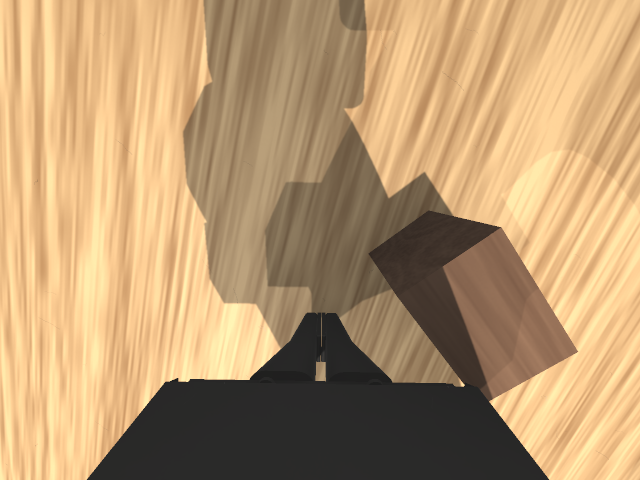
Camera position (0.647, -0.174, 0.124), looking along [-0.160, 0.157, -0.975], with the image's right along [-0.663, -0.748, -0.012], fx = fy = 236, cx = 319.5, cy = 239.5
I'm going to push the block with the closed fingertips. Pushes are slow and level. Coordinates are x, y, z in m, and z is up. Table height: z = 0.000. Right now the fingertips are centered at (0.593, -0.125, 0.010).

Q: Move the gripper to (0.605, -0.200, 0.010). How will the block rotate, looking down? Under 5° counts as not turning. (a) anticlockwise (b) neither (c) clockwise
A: c

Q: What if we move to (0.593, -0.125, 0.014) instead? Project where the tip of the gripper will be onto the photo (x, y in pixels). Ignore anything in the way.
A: (321, 328)

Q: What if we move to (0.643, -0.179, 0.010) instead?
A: (335, 184)

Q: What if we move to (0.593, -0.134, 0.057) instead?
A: (340, 386)
